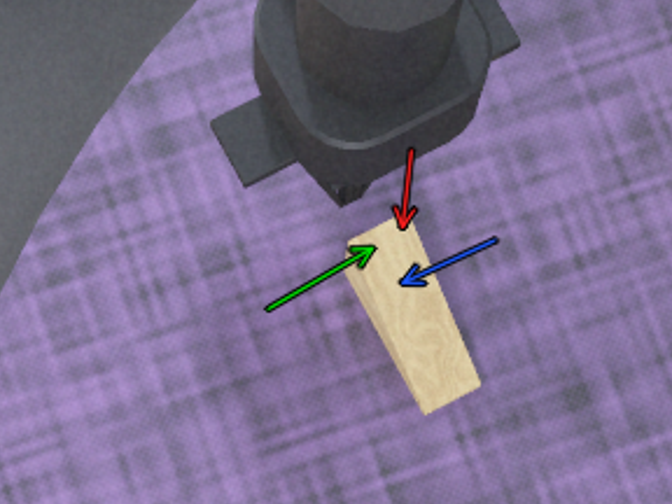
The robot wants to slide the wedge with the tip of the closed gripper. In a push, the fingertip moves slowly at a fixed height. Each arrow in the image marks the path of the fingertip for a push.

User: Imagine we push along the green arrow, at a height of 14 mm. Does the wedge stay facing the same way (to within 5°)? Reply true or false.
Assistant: false
